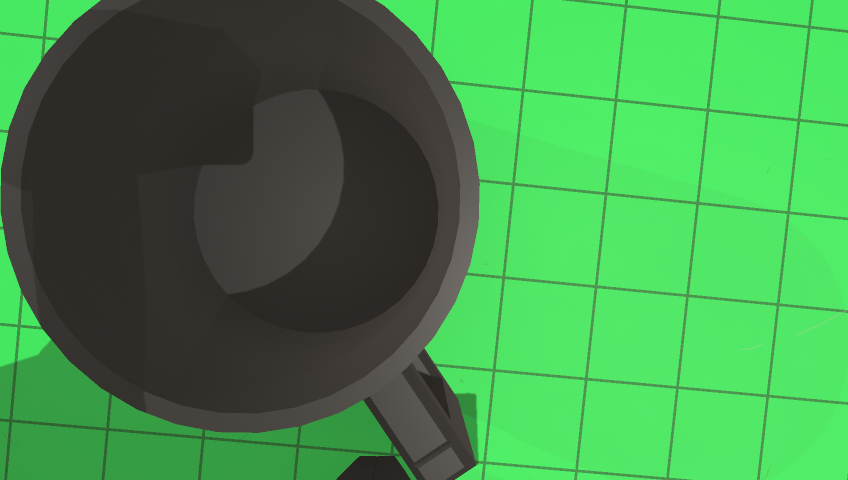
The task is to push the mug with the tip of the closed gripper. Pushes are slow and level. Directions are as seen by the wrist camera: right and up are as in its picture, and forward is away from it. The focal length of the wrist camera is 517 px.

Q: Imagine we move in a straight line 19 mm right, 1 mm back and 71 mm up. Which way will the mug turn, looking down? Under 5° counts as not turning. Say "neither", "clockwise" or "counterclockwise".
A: counterclockwise
